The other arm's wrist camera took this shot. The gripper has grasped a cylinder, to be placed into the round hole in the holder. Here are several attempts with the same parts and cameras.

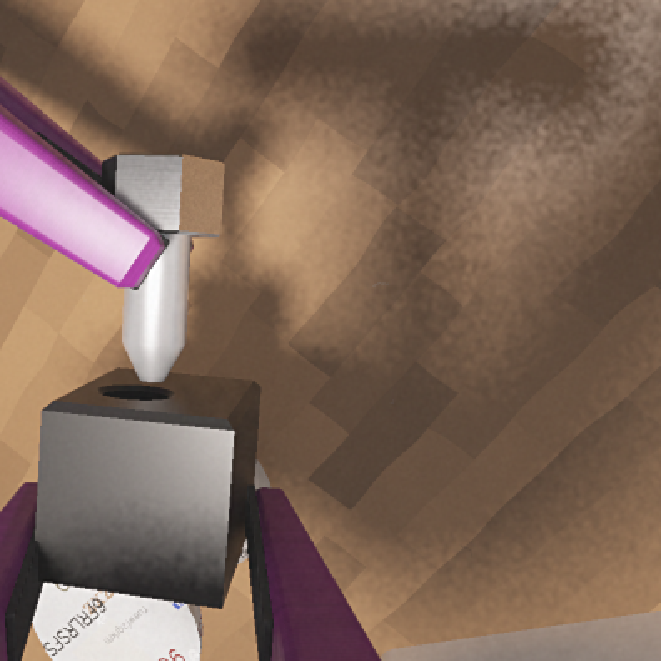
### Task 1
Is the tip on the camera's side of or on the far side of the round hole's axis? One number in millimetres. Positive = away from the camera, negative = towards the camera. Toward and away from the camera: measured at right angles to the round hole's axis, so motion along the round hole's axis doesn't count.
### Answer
+1.7
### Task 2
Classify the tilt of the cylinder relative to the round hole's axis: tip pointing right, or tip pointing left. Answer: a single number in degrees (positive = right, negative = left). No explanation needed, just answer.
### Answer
+0.6
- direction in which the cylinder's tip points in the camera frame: [-0.05, 1.00, 0.05]
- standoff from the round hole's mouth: 1.9 mm

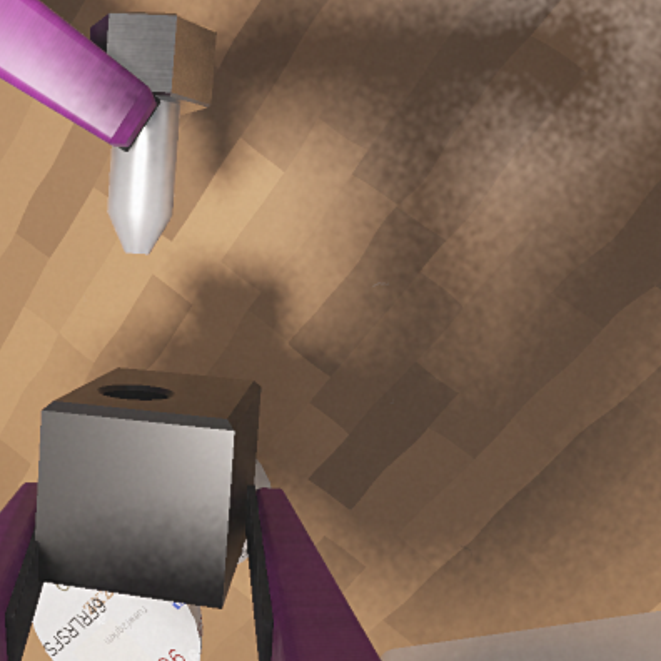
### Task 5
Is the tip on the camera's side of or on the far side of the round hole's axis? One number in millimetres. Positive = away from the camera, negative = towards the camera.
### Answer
+2.0
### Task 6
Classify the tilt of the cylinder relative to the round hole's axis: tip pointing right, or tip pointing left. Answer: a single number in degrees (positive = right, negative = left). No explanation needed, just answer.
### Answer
-0.8
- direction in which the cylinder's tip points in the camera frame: [-0.08, 0.99, 0.09]
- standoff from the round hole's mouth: 24.0 mm

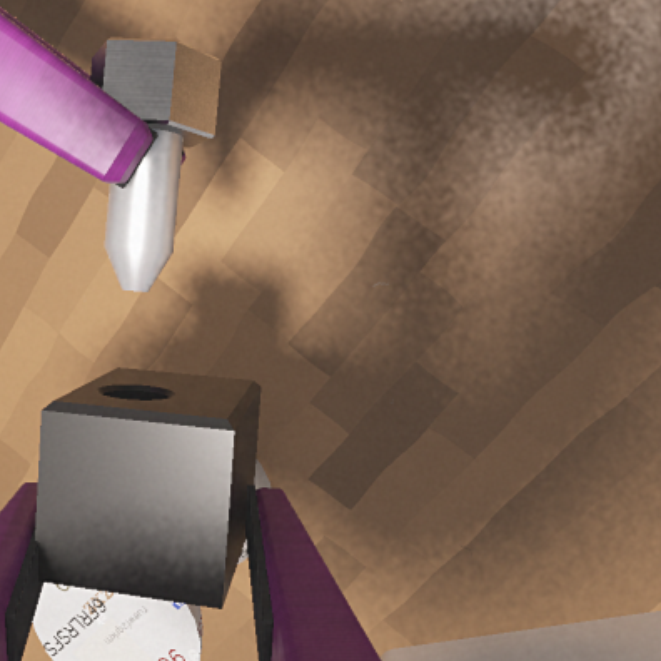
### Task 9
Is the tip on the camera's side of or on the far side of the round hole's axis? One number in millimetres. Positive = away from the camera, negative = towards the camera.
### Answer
-6.5
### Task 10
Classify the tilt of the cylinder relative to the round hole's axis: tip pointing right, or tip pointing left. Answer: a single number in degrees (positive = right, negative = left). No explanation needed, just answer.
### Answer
-1.8
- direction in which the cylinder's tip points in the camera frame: [-0.09, 1.00, 0.01]
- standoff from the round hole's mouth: 18.0 mm

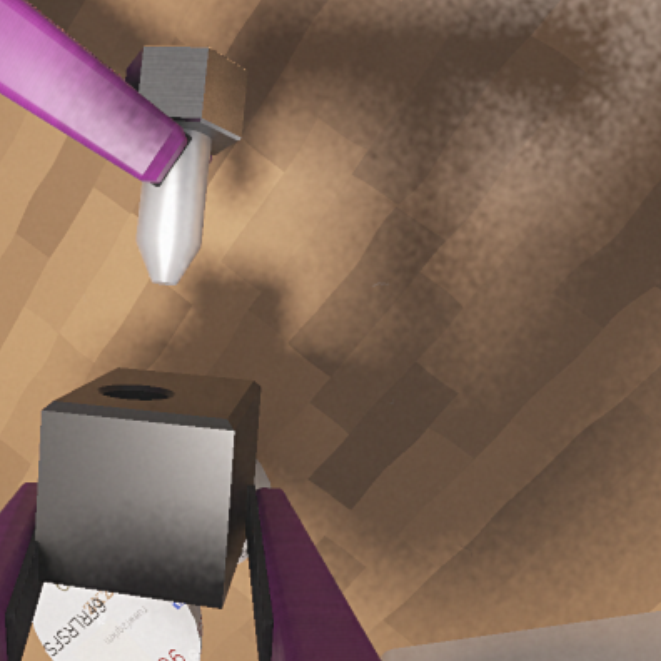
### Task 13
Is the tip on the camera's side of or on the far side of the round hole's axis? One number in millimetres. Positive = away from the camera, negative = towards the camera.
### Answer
-1.1
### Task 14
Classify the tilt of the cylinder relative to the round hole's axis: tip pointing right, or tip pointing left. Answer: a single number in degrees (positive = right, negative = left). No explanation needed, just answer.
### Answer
-2.5
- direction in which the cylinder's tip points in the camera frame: [-0.10, 0.99, -0.10]
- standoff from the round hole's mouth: 19.2 mm

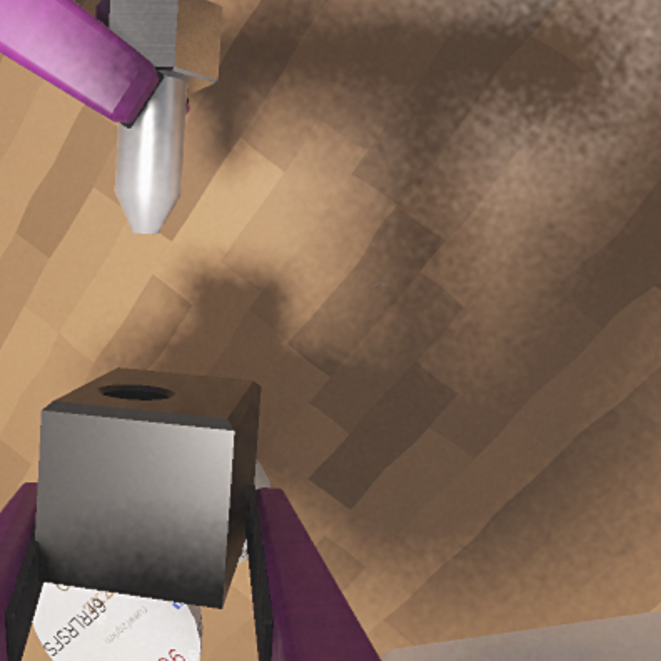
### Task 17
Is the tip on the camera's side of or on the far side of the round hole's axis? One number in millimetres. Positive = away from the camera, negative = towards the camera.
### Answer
0.0
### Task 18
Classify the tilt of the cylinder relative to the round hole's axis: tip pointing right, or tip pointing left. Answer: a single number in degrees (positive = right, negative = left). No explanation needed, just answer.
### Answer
0.0
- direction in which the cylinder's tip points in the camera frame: [-0.06, 0.99, 0.08]
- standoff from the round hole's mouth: 27.4 mm

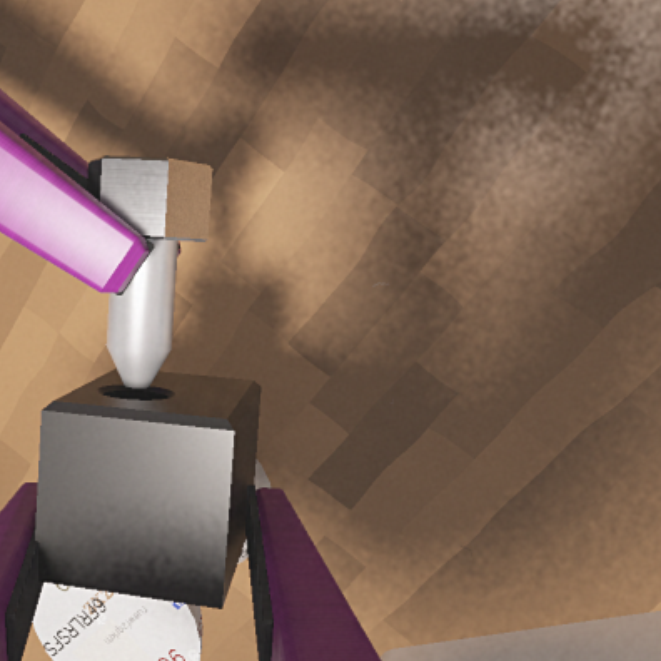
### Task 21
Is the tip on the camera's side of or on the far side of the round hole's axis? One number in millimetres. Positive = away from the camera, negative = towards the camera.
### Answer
+0.1
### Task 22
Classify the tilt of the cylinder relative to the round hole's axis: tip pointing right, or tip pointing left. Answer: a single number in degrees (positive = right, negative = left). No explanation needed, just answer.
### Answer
0.0
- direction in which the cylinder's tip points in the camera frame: [-0.06, 0.99, 0.08]
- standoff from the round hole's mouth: 1.1 mm

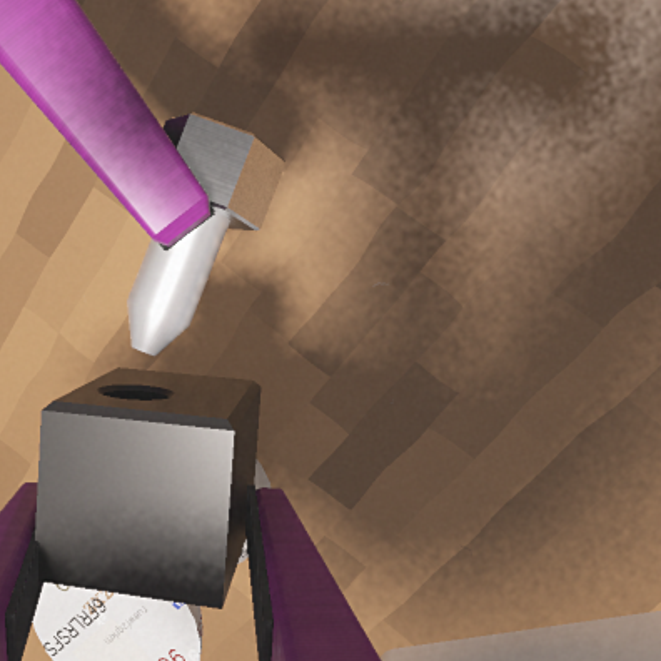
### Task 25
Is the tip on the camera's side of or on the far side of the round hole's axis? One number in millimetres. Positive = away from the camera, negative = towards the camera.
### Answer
-4.6
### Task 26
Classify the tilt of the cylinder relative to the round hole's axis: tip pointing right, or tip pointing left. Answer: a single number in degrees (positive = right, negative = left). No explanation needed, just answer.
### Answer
-18.0
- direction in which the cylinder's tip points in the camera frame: [-0.36, 0.93, -0.03]
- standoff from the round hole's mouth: 7.8 mm

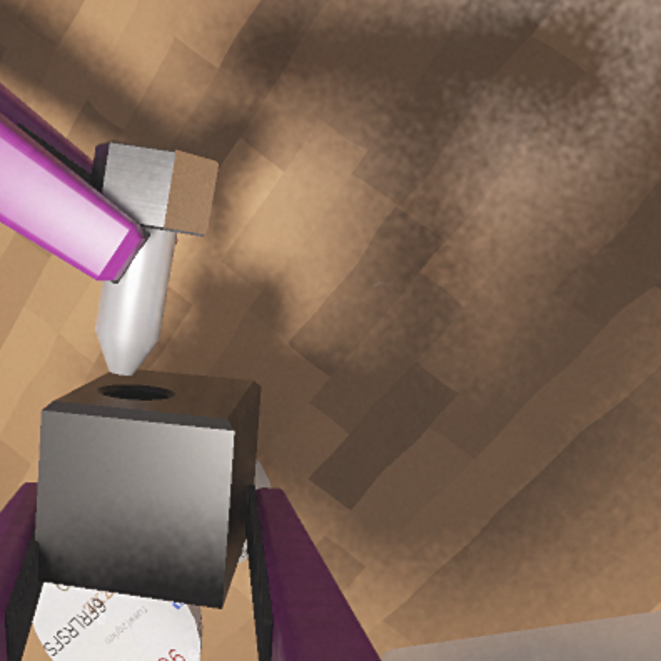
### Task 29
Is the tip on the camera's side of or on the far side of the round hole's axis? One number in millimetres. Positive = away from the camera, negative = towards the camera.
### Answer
+0.9
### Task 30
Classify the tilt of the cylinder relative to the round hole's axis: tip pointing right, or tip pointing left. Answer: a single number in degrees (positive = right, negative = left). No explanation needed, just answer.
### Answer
-5.9
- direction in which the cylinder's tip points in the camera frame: [-0.16, 0.98, 0.09]
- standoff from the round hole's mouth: 3.2 mm
